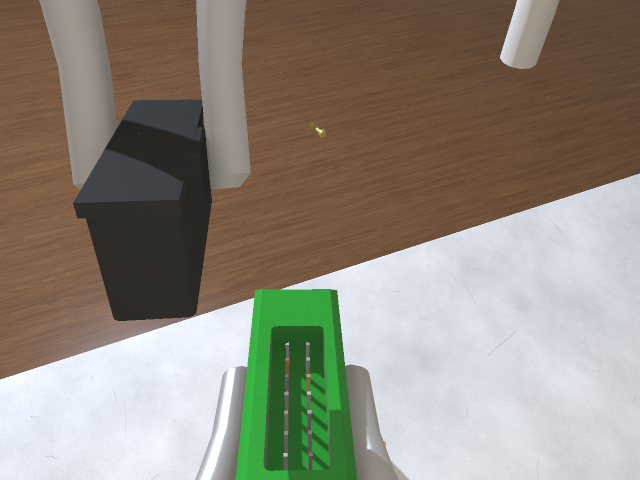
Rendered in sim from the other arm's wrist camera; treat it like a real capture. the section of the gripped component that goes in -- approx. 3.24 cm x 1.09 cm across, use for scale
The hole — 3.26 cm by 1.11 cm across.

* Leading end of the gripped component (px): (170, 250)
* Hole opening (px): (297, 387)
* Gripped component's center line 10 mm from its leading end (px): (161, 195)
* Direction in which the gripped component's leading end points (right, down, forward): [-0.02, 0.83, 0.56]
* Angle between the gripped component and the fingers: 28°
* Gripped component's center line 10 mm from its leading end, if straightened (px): (161, 195)
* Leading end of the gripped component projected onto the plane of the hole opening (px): (191, 371)
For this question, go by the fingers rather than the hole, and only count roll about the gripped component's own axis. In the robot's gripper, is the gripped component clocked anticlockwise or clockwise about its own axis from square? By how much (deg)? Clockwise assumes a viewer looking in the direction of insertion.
5° clockwise
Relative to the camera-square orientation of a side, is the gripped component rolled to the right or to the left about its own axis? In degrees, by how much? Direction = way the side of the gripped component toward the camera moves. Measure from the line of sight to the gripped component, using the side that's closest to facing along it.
13° left
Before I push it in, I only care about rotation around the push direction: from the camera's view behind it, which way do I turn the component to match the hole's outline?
Clockwise
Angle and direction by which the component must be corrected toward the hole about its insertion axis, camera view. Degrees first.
4° clockwise
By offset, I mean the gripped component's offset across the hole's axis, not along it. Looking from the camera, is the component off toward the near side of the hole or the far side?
Far side
